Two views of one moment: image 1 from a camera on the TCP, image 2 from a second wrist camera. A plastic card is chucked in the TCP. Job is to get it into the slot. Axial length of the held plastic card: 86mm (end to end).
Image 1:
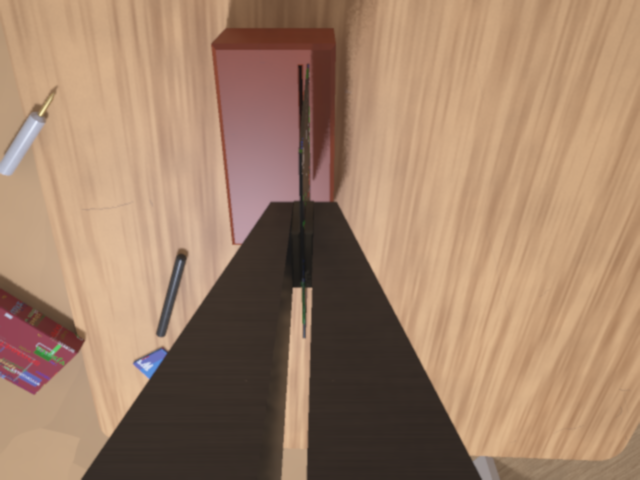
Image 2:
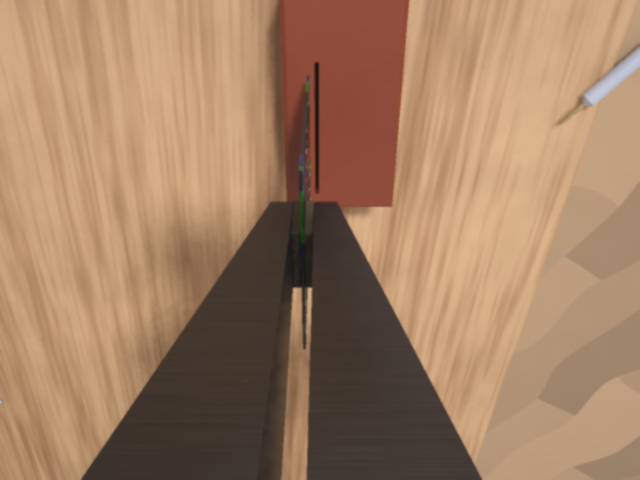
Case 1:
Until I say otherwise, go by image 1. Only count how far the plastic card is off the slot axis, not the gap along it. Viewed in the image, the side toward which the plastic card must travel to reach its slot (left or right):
Left

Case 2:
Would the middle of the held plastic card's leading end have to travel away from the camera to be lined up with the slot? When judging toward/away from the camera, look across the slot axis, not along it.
Yes

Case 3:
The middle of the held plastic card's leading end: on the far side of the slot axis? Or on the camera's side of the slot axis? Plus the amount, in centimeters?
Camera's side, 0.28 cm
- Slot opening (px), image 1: x=301, y=134
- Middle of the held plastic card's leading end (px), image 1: x=308, y=134
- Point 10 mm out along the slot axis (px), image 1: x=300, y=143
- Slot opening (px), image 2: x=316, y=133
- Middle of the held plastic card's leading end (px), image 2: x=309, y=145
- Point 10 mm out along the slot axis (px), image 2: x=316, y=141
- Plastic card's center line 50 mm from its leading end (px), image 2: x=306, y=203
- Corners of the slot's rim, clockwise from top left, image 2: x=314, y=64, x=318, y=64, x=319, y=192, x=315, y=192
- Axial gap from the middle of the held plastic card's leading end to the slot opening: 0.71 cm
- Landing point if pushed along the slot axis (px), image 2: x=309, y=139
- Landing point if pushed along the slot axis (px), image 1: x=309, y=128
